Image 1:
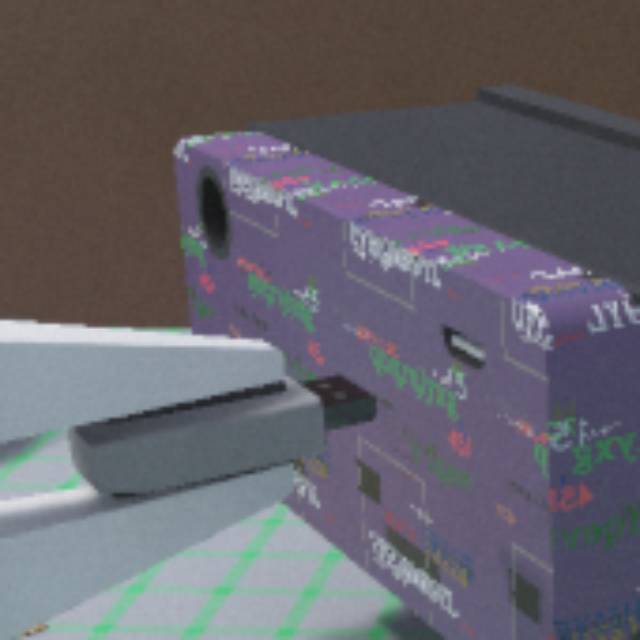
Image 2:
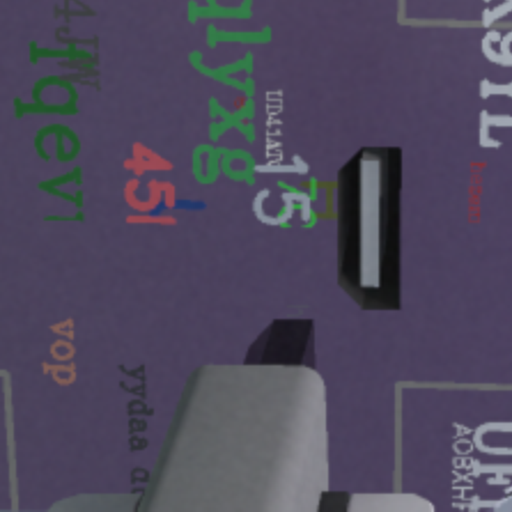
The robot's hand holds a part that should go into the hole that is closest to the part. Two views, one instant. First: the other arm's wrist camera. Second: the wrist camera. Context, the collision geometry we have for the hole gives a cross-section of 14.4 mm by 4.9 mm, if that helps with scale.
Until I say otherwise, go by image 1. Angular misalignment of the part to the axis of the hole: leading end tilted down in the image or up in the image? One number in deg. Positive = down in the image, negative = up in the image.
-1
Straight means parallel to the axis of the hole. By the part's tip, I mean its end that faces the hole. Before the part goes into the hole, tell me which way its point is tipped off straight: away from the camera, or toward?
Toward
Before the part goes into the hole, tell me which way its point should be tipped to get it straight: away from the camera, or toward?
Away
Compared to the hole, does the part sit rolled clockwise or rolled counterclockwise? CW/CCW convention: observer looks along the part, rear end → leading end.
counterclockwise
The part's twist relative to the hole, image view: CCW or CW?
CCW
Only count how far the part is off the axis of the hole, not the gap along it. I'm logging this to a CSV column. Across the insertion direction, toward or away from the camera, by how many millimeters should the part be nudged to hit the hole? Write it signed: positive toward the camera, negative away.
-1.3
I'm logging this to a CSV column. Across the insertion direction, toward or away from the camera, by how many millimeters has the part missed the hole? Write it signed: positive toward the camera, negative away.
1.3
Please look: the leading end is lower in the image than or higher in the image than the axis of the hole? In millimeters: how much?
lower, 4.7 mm
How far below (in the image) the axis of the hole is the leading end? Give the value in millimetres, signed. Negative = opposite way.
+4.7
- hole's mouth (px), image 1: (463, 349)
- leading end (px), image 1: (360, 398)
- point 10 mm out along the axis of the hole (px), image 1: (406, 359)
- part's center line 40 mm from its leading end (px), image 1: (91, 455)
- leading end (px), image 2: (285, 407)
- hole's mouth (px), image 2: (369, 229)
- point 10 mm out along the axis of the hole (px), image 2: (356, 300)
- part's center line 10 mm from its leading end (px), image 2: (259, 497)
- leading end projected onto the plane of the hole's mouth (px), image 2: (318, 259)
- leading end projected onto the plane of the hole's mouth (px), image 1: (472, 377)
